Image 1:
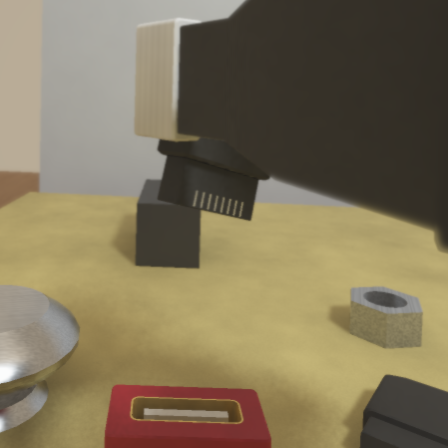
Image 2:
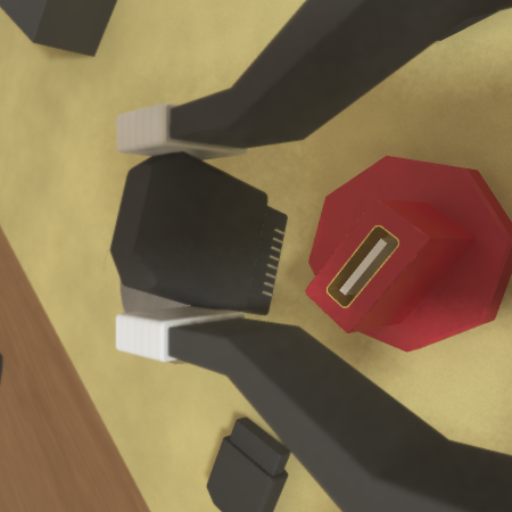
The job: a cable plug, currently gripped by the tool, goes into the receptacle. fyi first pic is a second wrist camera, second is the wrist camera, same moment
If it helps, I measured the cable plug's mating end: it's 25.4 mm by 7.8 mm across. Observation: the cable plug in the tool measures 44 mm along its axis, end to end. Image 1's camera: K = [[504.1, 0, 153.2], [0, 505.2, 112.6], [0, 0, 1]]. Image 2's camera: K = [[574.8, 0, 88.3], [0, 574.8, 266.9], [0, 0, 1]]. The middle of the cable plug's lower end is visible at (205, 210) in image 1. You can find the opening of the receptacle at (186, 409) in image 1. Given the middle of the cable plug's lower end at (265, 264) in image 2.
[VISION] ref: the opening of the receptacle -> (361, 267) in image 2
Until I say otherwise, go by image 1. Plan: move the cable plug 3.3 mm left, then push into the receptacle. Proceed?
Not yet. Tilt the cable plug's rear end 10° left and 13° towards the camera, pivoting on its tip. Roll it 37° clockwise, as seen from its rear end. Then make that move, and push it straight in.
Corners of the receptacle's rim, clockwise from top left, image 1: (133, 397), (237, 401), (242, 423), (131, 419)
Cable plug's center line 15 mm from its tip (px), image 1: (218, 149)
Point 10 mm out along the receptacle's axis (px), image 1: (187, 369)
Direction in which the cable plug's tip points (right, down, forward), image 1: [-0.22, 0.96, -0.16]
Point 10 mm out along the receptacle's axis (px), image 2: (342, 268)
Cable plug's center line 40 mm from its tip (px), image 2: (145, 216)
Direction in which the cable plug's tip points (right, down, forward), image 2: [0.80, 0.24, 0.55]
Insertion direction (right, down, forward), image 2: [0.81, -0.03, 0.59]
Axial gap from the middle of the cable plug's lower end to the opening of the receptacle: 48.5 mm
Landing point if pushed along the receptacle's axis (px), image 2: (367, 259)
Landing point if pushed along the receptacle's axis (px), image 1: (199, 410)

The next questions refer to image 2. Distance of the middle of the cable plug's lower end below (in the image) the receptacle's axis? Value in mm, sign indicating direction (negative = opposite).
-2.4

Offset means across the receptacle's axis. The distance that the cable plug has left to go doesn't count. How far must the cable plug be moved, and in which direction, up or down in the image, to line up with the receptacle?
2.4 mm down
